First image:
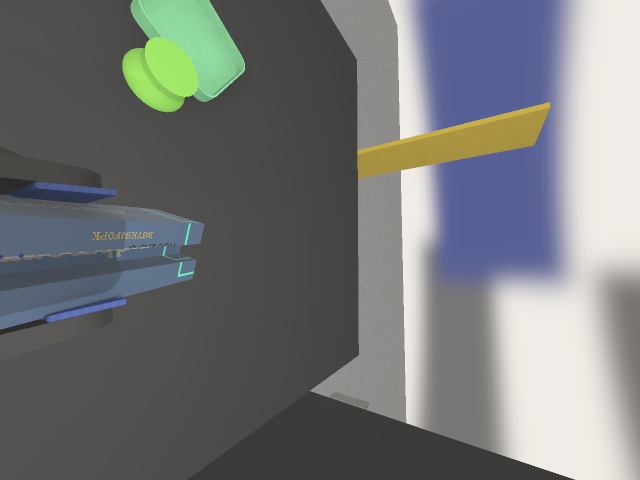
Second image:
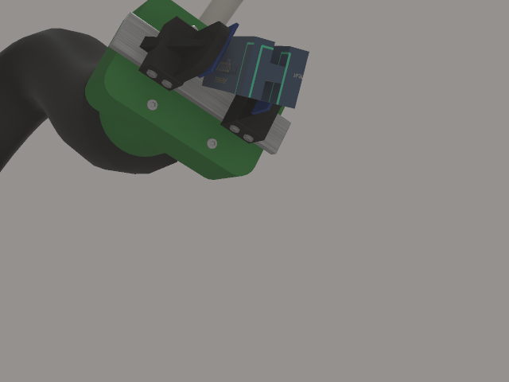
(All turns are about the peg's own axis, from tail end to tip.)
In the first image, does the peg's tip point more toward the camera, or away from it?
away
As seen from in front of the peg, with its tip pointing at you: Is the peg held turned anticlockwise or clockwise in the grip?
anticlockwise
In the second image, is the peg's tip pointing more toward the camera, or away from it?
toward
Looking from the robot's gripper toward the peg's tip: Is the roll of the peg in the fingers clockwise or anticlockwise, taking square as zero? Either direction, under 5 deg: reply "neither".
clockwise
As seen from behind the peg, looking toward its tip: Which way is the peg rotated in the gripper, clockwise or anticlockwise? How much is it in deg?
19 deg clockwise
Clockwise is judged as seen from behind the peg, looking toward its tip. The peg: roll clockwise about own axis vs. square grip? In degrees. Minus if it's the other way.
19
